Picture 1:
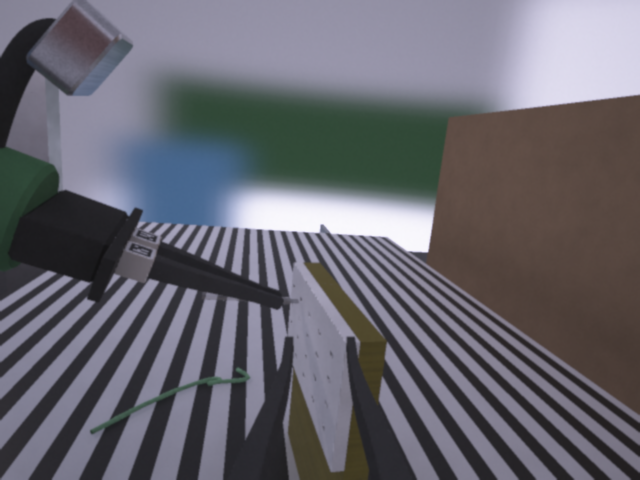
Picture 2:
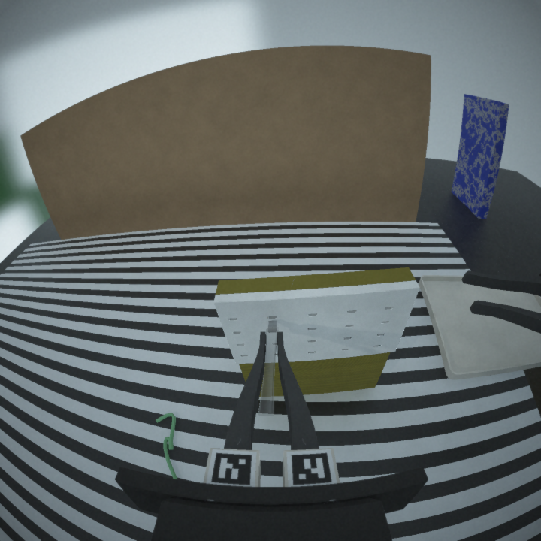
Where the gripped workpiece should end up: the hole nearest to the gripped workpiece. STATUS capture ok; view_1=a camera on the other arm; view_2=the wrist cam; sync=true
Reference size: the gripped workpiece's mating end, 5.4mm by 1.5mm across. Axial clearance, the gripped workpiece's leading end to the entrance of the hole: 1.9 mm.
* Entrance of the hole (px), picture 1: (301, 299)
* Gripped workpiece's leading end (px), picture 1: (298, 301)
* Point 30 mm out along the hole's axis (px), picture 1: (257, 299)
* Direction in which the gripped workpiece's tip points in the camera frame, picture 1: [0.97, 0.09, 0.23]
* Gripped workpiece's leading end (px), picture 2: (272, 321)
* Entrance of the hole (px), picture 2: (272, 317)
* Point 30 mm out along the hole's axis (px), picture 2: (271, 356)
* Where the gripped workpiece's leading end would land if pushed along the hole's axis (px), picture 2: (273, 319)
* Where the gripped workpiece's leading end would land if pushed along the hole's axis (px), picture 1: (300, 301)
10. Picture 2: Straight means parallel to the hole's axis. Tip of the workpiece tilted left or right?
Right
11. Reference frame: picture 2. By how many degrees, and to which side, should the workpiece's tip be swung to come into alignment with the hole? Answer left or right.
3 degrees, left
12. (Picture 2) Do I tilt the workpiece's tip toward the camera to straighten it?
Yes.
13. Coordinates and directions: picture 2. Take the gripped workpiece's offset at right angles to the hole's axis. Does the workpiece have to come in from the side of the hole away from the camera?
Yes
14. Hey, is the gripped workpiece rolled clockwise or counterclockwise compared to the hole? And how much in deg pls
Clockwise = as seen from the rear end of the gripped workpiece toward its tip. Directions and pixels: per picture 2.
Can't tell exactly from this view: somewhere between 23° clockwise and 11° counterclockwise. I'd look again from closer, or from another side.
